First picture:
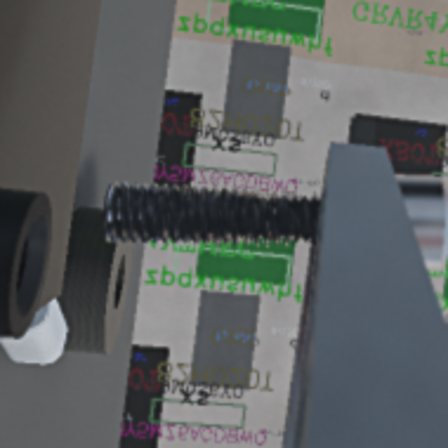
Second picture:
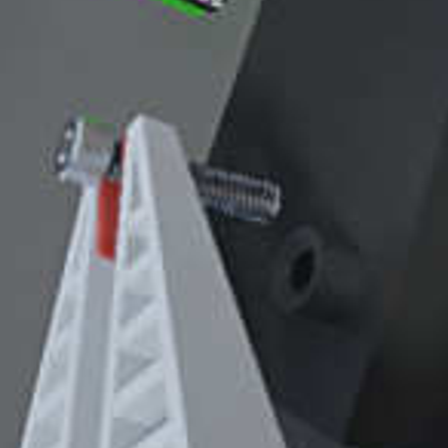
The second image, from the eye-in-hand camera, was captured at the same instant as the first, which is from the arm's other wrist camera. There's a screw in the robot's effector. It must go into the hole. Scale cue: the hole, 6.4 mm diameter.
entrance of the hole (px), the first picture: [32, 264]
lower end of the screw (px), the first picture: [109, 211]
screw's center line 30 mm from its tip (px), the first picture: [419, 222]
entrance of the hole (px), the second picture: [296, 268]
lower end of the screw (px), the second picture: [270, 204]
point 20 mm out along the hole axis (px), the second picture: [178, 228]
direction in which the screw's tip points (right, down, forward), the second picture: [0.91, 0.28, 0.31]
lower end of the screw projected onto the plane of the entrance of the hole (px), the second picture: [296, 214]
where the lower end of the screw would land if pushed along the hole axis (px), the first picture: [59, 206]

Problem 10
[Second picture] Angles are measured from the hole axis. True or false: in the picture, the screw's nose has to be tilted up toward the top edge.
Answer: False

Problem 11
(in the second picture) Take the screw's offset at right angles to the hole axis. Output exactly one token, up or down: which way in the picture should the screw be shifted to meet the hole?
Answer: down

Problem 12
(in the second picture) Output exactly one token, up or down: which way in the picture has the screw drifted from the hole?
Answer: up

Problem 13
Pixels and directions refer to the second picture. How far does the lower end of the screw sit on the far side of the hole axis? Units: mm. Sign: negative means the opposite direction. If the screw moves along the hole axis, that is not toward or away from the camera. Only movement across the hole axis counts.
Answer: 4.5

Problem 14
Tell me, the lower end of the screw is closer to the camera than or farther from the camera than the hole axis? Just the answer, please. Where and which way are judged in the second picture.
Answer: farther

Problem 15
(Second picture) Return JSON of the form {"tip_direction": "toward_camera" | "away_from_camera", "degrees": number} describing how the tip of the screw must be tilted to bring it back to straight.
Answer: {"tip_direction": "away_from_camera", "degrees": 4}

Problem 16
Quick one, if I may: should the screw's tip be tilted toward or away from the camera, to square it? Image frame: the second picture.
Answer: Away

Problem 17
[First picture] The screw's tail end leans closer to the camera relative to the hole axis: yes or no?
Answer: yes

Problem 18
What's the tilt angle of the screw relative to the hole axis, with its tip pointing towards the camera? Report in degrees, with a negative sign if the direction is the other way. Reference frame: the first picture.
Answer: -4

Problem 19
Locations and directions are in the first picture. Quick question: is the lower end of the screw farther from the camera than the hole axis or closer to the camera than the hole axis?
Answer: farther

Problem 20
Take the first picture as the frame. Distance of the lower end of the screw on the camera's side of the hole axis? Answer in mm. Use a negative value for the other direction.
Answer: -6.9
